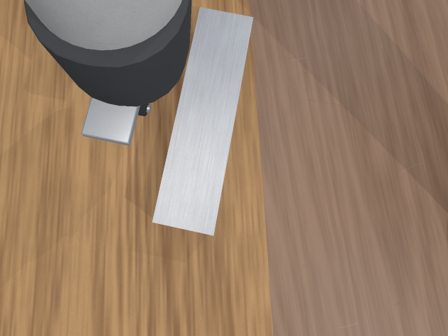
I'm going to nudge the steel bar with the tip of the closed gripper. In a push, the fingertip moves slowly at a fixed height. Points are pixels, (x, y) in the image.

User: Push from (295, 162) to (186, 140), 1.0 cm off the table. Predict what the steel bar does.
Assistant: It slides, and turns clockwise by about 25° (seen from above).
